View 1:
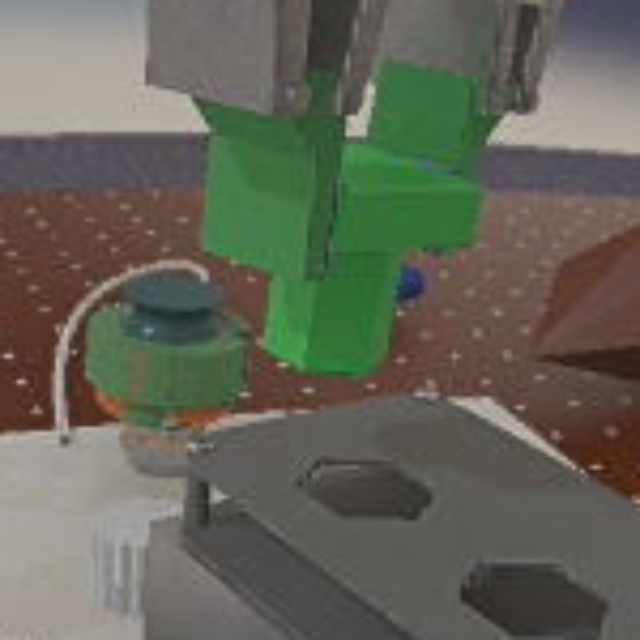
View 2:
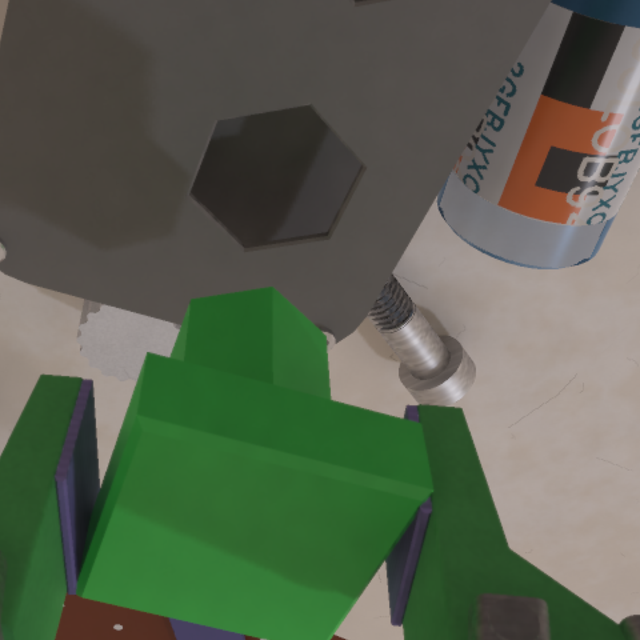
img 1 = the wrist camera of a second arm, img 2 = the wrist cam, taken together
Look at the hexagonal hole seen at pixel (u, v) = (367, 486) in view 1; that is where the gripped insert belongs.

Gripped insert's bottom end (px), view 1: [323, 357]
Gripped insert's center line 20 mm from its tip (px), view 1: [340, 254]
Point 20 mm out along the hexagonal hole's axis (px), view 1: [382, 387]
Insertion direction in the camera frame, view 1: [-0.13, 0.87, 0.48]
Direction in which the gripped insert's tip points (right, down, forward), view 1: [-0.16, 0.87, 0.46]
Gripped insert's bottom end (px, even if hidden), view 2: [246, 341]
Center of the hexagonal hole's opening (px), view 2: [275, 182]
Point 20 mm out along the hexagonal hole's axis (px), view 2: [281, 257]
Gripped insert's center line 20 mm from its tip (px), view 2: [243, 441]
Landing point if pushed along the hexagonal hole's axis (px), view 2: [244, 262]
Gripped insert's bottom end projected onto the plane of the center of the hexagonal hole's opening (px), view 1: [311, 453]

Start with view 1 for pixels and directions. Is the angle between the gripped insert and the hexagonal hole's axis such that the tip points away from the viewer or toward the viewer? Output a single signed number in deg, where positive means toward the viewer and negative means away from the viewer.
2

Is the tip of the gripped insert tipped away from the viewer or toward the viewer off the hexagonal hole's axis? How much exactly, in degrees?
2° toward

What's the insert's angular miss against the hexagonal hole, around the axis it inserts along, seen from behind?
2 degrees counterclockwise

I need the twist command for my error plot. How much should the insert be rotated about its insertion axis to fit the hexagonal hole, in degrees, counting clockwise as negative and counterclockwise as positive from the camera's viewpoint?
-2°

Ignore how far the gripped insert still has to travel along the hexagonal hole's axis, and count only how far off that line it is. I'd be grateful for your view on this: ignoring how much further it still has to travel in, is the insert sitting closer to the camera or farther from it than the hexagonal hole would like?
farther

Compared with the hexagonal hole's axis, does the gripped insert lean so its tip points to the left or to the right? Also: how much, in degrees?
2° left

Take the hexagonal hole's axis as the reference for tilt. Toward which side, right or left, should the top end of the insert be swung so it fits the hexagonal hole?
left

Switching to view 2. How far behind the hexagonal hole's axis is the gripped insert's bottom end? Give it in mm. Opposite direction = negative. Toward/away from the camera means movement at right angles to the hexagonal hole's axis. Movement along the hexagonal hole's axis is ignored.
15.0

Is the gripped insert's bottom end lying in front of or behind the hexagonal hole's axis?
Behind
